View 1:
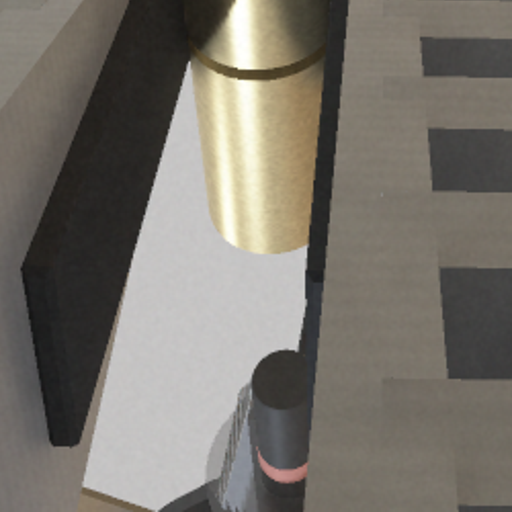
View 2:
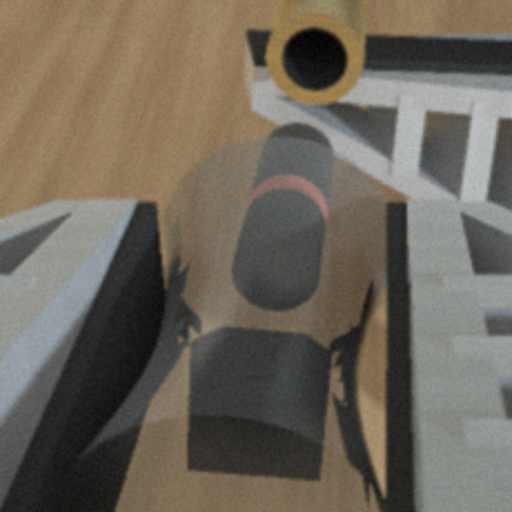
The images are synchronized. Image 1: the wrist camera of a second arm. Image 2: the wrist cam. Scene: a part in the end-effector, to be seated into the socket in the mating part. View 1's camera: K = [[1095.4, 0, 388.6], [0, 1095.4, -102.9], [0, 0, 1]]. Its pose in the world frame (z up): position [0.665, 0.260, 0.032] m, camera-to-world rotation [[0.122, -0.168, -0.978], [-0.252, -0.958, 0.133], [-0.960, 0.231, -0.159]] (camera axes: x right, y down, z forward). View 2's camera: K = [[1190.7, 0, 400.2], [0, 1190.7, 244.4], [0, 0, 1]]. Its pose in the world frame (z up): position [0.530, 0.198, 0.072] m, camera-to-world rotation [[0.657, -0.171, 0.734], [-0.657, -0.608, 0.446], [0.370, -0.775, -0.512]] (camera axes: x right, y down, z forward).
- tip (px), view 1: [283, 378]
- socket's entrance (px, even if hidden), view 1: [274, 197]
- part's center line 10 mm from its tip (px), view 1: [288, 448]
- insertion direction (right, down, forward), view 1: [0.02, -0.80, -0.61]
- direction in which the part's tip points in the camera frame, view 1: [0.02, -0.79, -0.61]
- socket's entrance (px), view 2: [314, 59]
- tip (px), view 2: [298, 155]
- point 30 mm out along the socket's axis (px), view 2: [284, 225]
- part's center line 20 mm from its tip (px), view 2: [268, 311]
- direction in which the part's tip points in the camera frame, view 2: [0.00, -0.45, 0.89]
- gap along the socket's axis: 20.0 mm
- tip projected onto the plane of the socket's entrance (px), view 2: [316, 57]
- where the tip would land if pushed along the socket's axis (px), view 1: [271, 198]
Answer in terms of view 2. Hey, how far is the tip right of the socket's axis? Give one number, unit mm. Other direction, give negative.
+0.1
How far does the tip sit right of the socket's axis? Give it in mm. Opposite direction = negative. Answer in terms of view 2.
+0.1
